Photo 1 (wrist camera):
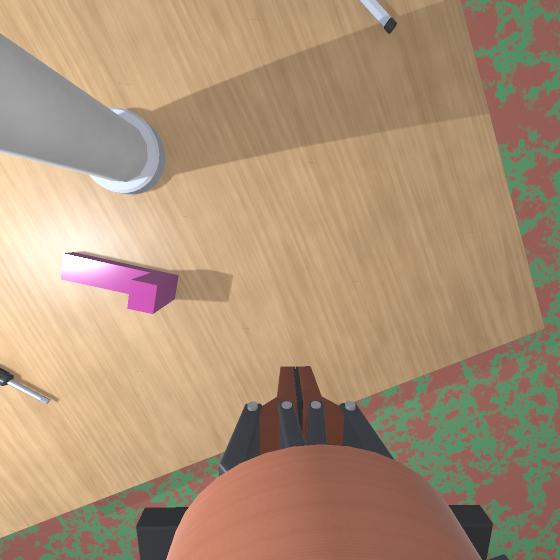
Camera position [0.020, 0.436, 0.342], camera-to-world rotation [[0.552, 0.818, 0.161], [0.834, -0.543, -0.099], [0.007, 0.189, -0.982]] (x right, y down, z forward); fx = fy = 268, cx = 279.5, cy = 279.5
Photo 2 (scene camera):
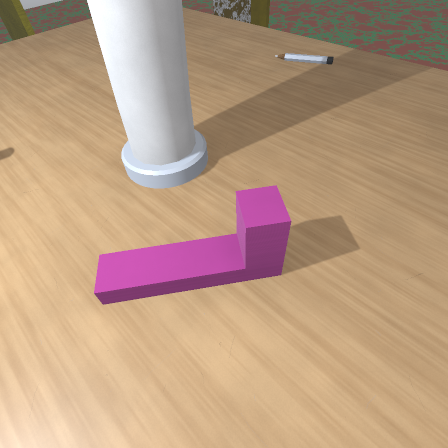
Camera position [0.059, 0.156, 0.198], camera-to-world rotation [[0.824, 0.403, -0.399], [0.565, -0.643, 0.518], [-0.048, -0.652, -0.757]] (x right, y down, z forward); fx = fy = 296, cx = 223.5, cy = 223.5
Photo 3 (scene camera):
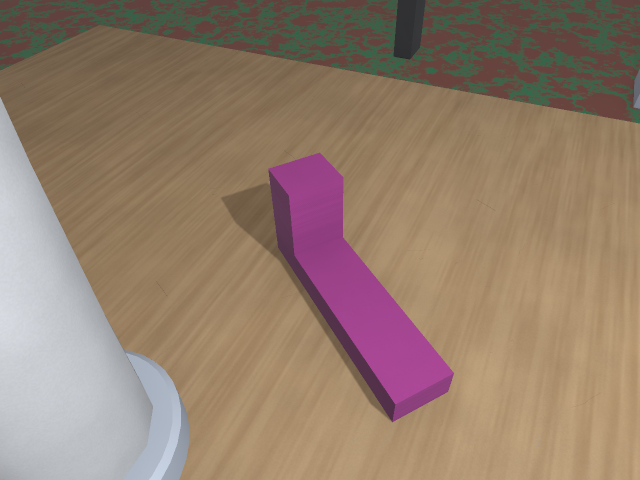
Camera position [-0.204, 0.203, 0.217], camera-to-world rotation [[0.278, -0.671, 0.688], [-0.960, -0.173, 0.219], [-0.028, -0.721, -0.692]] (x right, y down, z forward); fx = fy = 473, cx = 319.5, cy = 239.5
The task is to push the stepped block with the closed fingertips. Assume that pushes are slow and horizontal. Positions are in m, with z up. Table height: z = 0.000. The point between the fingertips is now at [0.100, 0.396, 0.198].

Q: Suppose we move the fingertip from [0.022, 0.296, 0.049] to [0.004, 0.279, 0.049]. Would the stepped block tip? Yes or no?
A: No
